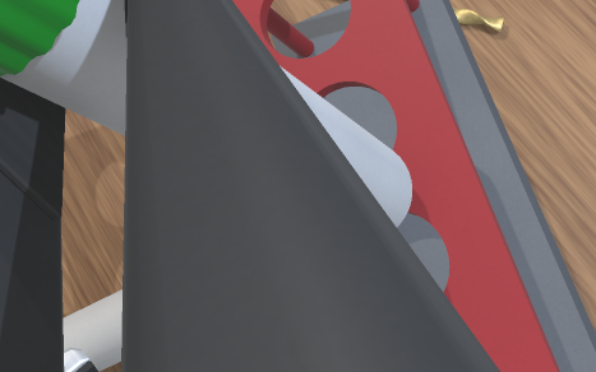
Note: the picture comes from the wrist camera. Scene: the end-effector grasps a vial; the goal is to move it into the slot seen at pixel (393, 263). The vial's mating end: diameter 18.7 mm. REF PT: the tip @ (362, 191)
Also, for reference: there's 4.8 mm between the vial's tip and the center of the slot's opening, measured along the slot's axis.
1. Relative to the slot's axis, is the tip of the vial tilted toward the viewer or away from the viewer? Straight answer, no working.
Toward

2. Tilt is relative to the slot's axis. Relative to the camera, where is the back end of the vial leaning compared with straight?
Away from the camera

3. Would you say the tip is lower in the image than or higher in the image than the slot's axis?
Higher

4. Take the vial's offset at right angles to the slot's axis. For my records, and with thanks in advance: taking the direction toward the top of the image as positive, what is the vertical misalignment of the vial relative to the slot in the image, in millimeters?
+9.4 mm

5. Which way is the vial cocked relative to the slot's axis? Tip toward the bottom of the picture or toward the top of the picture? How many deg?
1.0° down

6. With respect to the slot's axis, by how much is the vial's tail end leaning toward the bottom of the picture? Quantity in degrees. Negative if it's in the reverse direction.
-1.0

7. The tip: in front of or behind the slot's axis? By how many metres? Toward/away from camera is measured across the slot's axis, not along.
0.0089 m behind

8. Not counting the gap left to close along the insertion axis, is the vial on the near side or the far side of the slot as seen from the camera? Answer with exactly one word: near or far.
far

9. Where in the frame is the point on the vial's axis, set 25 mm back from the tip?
(312, 161)

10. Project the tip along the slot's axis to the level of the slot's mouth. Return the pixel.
(370, 195)
